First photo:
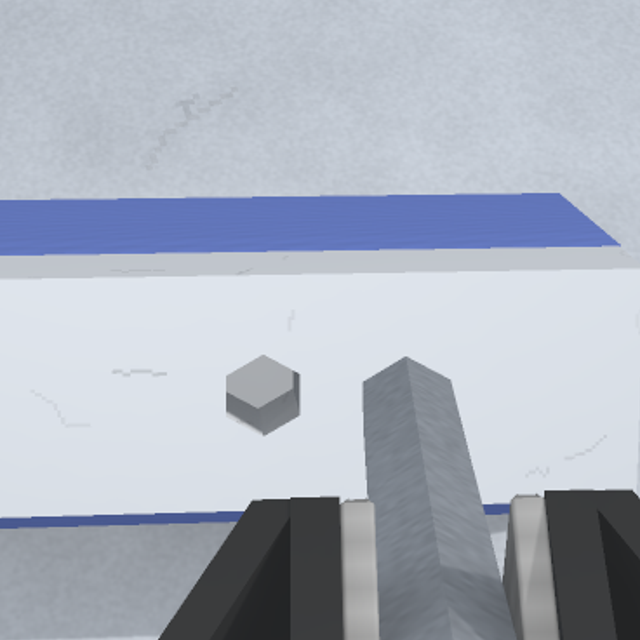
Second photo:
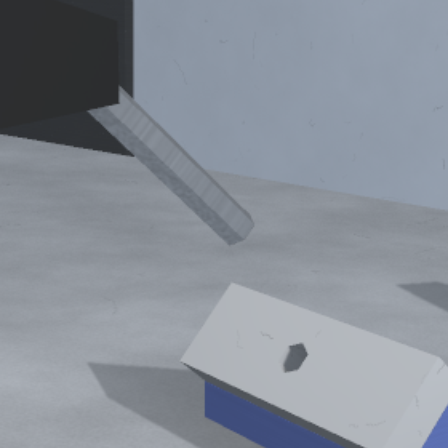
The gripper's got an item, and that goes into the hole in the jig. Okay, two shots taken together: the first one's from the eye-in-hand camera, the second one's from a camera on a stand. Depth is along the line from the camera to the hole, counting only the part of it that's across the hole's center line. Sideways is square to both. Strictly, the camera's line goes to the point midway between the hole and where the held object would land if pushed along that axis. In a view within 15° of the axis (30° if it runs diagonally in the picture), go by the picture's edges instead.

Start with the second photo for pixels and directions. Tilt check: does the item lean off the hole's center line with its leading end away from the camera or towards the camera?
Towards
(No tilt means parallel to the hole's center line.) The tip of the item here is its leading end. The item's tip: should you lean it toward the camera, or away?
away
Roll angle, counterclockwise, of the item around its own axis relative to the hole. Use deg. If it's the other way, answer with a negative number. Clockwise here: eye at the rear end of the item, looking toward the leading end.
2
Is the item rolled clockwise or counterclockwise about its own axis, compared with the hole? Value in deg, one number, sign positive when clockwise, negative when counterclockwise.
-2
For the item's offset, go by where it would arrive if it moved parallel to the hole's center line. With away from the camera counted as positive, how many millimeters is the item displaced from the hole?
-5 mm
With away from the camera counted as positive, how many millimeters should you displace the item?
5 mm
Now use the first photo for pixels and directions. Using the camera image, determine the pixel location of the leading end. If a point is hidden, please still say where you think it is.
(406, 404)
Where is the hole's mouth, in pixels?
(263, 395)
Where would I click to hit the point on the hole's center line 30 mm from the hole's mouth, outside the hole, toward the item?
(288, 515)
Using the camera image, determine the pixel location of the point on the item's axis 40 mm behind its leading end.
(439, 621)
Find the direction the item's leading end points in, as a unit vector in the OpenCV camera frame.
[0.00, -0.17, 0.99]
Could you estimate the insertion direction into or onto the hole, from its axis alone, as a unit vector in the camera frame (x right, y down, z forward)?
[-0.09, -0.20, 0.97]
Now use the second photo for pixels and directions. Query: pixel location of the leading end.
(241, 231)
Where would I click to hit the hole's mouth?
(293, 357)
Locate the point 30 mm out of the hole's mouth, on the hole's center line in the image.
(203, 279)
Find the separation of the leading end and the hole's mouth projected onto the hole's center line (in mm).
35 mm
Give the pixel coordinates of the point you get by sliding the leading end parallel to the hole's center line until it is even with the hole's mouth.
(342, 328)
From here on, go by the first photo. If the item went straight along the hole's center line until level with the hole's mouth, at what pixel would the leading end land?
(352, 287)
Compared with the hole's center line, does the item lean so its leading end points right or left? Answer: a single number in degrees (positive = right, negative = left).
5
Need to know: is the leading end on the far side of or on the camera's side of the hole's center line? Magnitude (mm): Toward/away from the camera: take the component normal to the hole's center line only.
Camera's side, 7 mm
